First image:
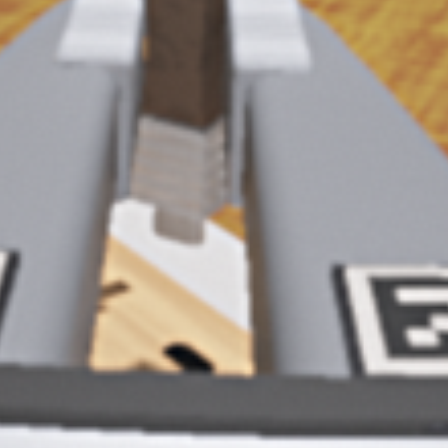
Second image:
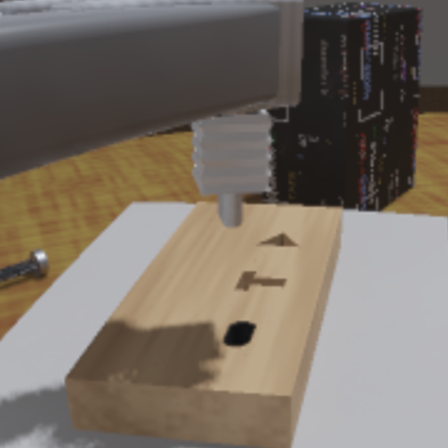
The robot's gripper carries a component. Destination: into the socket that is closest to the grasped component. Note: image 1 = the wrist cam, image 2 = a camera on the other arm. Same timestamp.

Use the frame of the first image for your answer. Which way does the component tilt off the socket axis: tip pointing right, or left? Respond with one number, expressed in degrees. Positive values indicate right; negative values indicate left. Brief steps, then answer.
Tip at (179, 237)
30 mm back along its center line: (185, 55)
If it were straight, that would be at (182, 57)
The difference has a component of 2.3 px right
At about 6.85 px/mm, that's 2.3 / 6.85 = 0.3 mm
Its upper end leans asin(0.3 / 30) = 1° that way, so its tip points left
=> -1
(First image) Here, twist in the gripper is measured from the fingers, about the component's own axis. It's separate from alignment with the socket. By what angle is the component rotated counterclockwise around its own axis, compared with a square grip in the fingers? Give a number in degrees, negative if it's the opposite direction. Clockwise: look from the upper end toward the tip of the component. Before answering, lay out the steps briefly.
Across its tip, its midline runs from (156, 230) to (202, 244)
Square in the fingers, that would run from (152, 236) to (206, 238)
So it's rolled about 31° clockwise
=> -31
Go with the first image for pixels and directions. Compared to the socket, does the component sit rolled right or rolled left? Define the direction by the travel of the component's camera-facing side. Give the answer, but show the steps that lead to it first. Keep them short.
Across its tip, its midline runs from (156, 230) to (202, 244)
Matched to the socket, that would run from (163, 227) to (195, 248)
So it's rolled about 21° right
=> right
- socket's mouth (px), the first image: (188, 359)
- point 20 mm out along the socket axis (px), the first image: (190, 254)
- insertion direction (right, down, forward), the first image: [-0.02, 0.94, 0.35]
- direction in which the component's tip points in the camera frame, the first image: [-0.04, 0.95, 0.32]
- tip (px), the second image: (230, 220)
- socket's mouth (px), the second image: (239, 333)
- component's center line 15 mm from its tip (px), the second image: (229, 141)
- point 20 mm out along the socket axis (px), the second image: (236, 237)
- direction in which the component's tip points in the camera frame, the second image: [-0.01, 0.84, 0.55]
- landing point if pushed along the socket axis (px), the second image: (234, 330)
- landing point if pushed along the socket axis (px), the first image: (177, 358)
